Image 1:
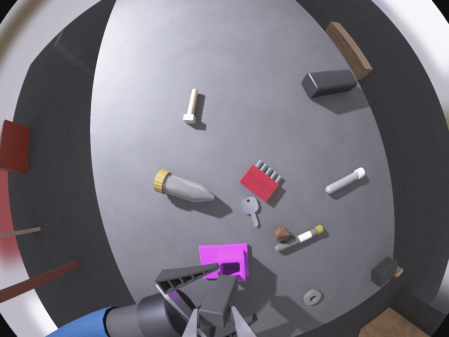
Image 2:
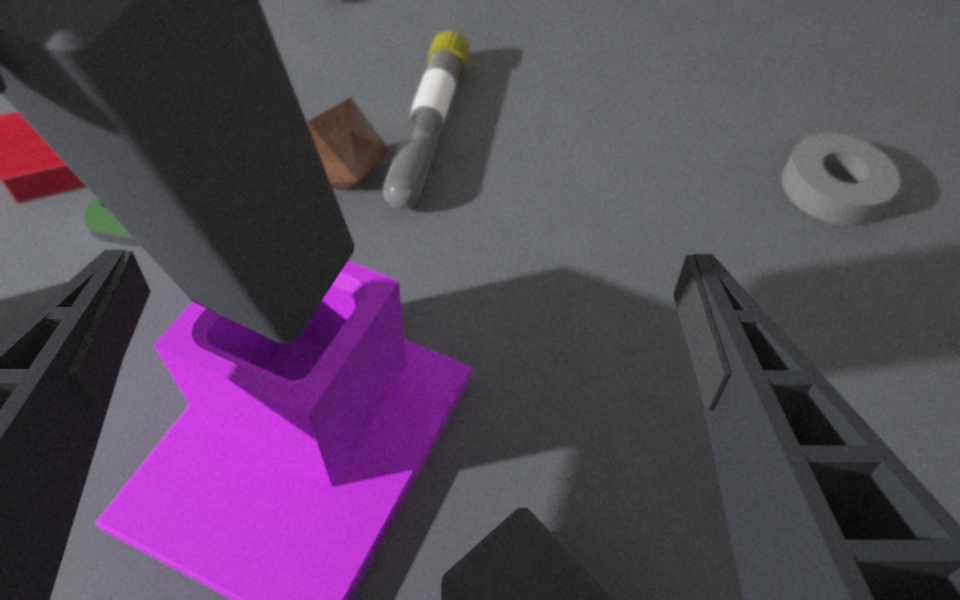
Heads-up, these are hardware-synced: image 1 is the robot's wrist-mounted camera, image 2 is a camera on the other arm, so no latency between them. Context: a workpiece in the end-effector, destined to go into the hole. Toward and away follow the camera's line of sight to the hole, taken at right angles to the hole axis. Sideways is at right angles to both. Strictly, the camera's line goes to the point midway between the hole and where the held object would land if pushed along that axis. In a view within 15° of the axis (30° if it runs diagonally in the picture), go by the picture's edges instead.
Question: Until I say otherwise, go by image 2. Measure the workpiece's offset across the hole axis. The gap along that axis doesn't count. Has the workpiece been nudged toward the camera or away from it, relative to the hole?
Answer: Toward it
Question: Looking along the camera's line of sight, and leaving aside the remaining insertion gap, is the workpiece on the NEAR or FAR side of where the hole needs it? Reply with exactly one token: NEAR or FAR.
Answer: NEAR
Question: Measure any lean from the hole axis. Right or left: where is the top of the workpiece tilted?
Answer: left
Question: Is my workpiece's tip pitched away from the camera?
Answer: Yes.
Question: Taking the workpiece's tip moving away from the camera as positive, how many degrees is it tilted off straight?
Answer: 8°
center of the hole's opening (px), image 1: [231, 271]
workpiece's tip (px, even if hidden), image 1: [228, 282]
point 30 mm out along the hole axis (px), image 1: [230, 285]
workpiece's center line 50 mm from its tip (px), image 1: [215, 312]
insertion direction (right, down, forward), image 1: [0.04, 0.08, 1.00]
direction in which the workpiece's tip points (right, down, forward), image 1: [0.24, 0.07, 0.97]
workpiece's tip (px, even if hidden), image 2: [274, 271]
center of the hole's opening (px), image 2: [281, 311]
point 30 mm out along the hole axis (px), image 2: [243, 193]
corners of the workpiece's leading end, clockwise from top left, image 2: [258, 206], [353, 247], [290, 343], [192, 296]
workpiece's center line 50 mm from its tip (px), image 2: [114, 19]
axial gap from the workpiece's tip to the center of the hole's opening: 17.1 mm
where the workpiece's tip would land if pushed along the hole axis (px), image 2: [292, 331]
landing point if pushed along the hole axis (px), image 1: [228, 274]
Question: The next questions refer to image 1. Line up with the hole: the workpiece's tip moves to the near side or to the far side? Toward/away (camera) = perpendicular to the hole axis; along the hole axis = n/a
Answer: near side
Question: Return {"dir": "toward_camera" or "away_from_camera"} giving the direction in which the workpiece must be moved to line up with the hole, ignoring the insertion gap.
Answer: {"dir": "toward_camera"}
